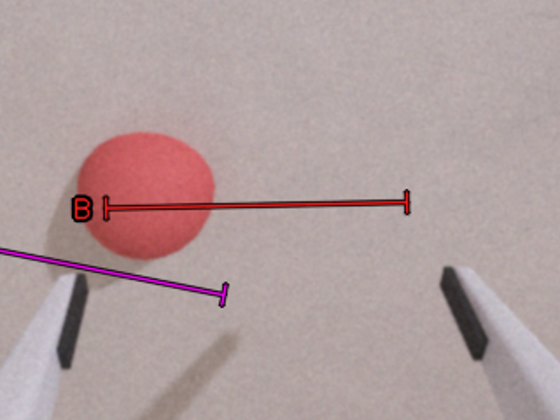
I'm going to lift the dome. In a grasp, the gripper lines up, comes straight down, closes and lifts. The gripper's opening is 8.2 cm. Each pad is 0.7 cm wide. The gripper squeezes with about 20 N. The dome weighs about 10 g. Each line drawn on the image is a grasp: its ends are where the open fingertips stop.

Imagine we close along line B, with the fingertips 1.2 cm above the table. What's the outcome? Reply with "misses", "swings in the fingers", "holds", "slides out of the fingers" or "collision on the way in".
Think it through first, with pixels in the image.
Open fingertips: (106, 208) and (406, 202)
Way in: a finger hits the dome at (102, 228).
Answer: collision on the way in
